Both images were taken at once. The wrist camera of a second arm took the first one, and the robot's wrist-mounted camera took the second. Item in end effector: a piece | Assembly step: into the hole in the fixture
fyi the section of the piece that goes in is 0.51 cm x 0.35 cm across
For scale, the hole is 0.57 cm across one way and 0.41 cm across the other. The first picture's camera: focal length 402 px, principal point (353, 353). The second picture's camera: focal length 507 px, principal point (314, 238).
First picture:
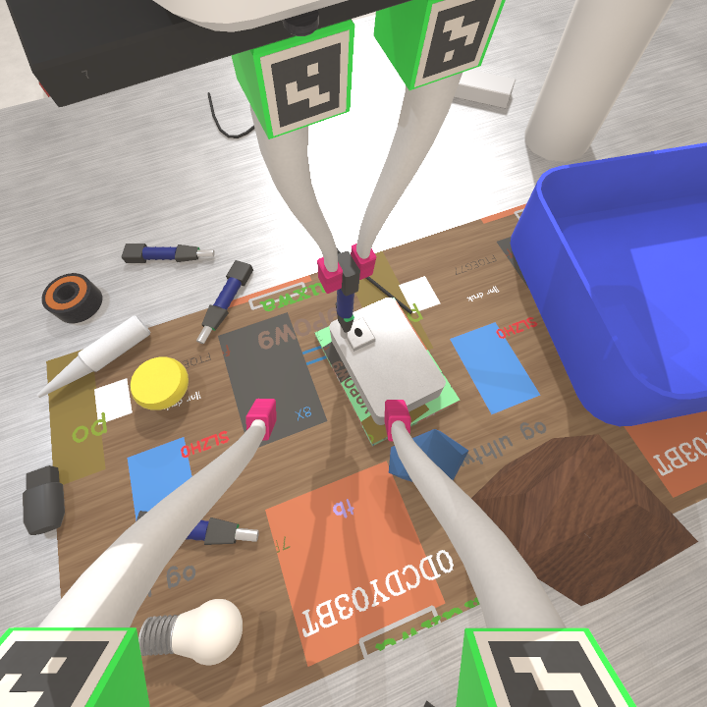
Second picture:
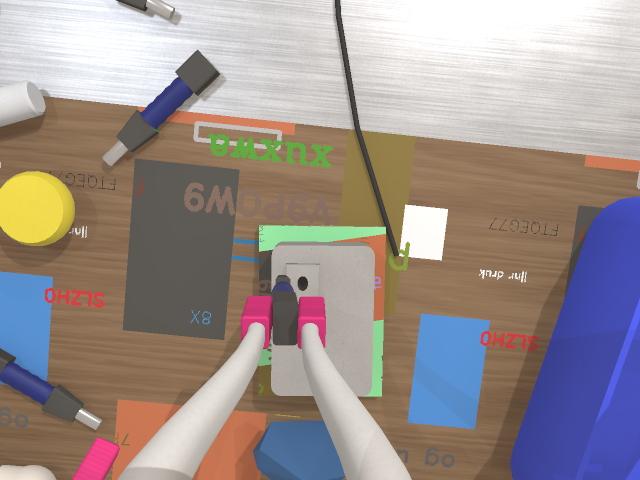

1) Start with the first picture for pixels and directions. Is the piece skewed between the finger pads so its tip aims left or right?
left
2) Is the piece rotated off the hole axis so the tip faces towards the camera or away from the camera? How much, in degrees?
towards, 1°
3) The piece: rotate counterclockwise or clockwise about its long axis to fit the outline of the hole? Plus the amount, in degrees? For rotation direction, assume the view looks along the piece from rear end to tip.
0°
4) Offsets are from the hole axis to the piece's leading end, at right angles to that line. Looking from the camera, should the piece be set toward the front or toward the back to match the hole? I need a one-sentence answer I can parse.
It should be set toward the back.
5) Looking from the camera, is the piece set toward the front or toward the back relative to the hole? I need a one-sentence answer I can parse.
It is set toward the front.
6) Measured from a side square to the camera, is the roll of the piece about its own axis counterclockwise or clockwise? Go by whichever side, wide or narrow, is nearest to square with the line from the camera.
counterclockwise
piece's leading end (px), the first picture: (343, 334)
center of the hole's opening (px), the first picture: (358, 332)
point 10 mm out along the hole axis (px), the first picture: (358, 323)
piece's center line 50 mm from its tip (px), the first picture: (346, 277)
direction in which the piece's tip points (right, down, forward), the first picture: [-0.04, 0.44, 0.90]
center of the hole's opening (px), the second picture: (302, 283)
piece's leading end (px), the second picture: (281, 281)
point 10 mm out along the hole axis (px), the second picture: (302, 288)
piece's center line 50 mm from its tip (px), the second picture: (284, 315)
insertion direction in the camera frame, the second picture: [-0.01, -0.09, 1.00]
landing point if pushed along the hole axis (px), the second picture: (281, 280)
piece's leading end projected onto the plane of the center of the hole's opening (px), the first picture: (343, 336)
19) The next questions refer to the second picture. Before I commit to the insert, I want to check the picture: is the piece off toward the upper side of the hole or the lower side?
It's off toward the upper side in the picture.
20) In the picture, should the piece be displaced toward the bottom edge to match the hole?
Yes
